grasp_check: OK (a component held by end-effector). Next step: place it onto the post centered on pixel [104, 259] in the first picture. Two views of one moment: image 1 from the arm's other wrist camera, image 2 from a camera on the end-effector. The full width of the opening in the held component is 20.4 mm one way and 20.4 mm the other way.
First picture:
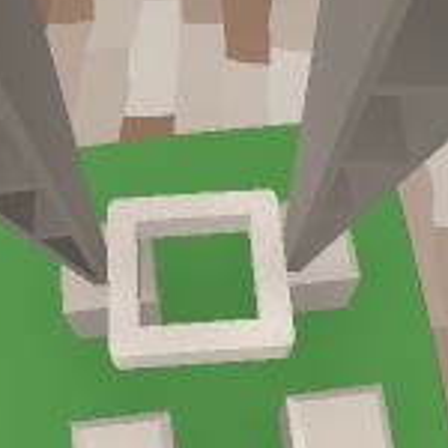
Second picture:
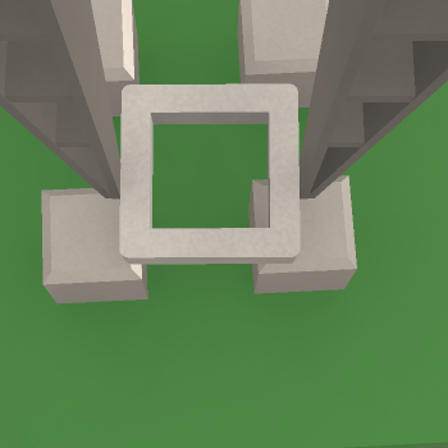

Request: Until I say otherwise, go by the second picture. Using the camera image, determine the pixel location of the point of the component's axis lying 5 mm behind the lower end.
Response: (209, 171)

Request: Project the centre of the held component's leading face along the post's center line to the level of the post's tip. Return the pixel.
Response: (210, 183)

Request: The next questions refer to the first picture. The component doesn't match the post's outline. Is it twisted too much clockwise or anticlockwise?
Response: clockwise

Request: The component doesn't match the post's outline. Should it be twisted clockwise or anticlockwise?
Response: anticlockwise

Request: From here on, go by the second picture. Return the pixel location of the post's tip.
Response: (305, 221)

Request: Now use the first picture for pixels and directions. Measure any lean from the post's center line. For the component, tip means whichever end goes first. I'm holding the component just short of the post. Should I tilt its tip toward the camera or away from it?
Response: Away from the camera.

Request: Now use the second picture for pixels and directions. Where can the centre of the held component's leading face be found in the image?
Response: (210, 179)

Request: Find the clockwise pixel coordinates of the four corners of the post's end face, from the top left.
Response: (263, 185), (341, 181), (347, 257), (268, 261)

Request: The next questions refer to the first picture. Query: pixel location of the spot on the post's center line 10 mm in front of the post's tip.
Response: (96, 235)

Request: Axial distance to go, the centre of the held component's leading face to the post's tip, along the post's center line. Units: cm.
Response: 0.2 cm

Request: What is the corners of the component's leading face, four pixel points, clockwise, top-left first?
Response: (112, 217), (273, 207), (291, 357), (114, 370)

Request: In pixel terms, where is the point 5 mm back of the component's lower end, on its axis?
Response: (197, 270)

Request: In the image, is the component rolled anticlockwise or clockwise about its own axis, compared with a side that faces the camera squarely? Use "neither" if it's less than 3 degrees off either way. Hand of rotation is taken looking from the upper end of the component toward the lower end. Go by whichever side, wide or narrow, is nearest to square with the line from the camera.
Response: neither

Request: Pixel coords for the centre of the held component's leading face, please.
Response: (197, 283)

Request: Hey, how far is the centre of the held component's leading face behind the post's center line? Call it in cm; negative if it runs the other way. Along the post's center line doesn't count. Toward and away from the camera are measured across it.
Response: -1.0

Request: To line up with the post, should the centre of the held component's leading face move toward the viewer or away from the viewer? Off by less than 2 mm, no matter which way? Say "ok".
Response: away

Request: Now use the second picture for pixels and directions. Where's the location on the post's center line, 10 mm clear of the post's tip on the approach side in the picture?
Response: (311, 202)

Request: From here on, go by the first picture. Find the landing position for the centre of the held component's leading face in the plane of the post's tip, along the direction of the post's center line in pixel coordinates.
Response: (197, 287)
